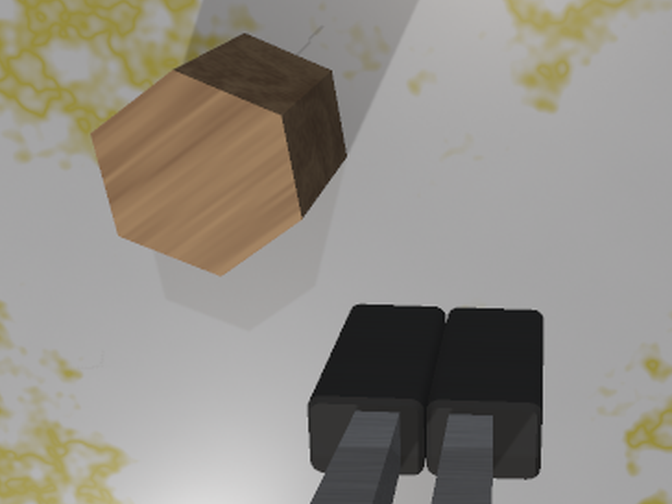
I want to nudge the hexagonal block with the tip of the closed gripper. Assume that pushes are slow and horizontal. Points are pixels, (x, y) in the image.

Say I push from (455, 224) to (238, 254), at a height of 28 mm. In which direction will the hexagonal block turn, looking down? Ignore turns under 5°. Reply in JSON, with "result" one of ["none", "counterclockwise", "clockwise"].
{"result": "clockwise"}
